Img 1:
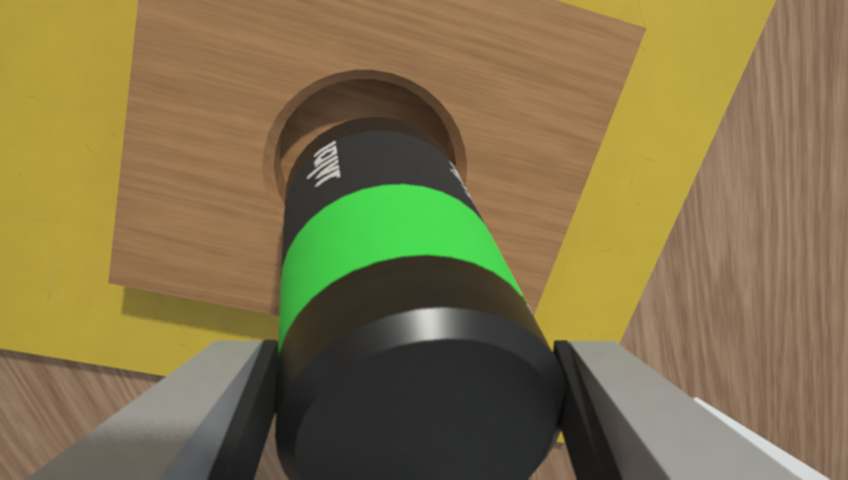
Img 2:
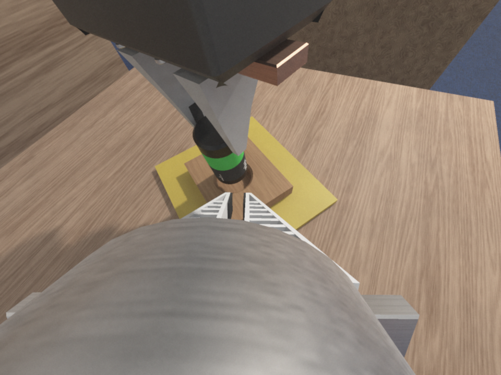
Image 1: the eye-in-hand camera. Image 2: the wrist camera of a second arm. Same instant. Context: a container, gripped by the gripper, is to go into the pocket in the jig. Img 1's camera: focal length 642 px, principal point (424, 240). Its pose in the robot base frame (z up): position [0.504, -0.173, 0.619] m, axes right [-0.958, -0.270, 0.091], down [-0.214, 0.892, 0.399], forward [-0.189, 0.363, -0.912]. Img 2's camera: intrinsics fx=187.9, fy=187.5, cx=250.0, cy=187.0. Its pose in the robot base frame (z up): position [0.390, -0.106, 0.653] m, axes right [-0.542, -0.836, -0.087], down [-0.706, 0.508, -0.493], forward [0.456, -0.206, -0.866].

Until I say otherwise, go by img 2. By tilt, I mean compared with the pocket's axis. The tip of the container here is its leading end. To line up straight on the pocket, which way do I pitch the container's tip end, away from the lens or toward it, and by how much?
Toward the lens, 6.9°
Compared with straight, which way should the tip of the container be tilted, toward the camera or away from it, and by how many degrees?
Toward the camera, 6.9°
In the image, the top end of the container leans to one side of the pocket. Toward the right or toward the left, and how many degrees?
Toward the left, 2.7°
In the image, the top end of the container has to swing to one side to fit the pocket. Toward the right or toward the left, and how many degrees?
Toward the right, 2.7°
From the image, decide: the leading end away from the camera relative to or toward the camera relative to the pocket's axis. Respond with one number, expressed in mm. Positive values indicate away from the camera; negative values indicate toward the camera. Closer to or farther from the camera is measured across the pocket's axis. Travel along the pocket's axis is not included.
-1.2
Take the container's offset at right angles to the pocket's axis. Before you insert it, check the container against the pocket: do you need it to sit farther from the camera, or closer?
Farther
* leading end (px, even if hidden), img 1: (372, 195)
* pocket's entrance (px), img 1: (366, 173)
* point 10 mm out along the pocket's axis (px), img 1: (366, 190)
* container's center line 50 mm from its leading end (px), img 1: (415, 383)
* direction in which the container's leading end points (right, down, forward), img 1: [-0.17, -0.49, 0.86]
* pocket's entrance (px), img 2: (233, 175)
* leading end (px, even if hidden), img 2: (231, 170)
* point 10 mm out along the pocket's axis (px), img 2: (231, 170)
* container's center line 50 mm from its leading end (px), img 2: (217, 137)
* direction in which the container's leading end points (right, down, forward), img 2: [0.10, 0.38, 0.92]
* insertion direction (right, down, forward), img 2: [0.09, 0.49, 0.87]
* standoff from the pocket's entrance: 11.5 mm
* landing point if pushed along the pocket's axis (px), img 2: (233, 176)
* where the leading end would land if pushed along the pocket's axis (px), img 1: (371, 176)
